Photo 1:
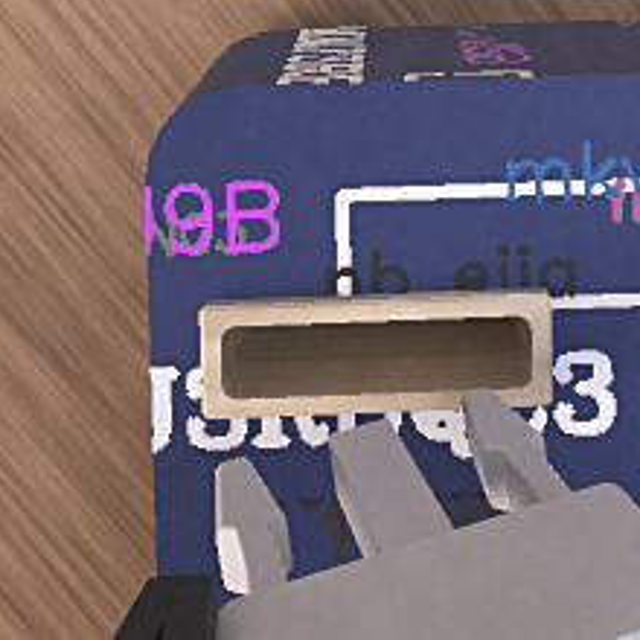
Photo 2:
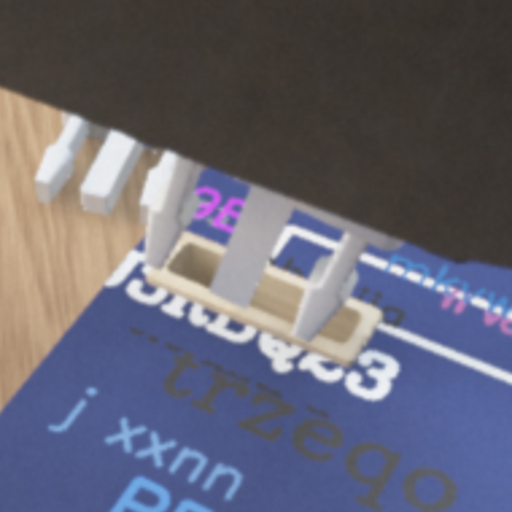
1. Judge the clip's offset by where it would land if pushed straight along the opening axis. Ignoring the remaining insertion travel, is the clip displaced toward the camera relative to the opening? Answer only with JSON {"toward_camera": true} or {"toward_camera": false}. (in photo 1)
{"toward_camera": false}
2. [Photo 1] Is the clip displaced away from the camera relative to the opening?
Yes
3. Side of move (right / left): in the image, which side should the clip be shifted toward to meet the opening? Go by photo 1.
Right
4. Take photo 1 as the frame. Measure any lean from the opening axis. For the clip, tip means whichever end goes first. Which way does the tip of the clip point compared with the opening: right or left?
Left
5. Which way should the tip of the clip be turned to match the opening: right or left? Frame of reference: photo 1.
Right
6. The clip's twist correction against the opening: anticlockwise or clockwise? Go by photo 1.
The twist correction is clockwise.
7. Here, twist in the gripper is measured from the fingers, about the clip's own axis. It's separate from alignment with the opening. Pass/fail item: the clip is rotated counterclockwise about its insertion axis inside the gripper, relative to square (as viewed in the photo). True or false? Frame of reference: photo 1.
True
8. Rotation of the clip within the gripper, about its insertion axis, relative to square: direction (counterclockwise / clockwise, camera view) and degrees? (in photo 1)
counterclockwise, 8°
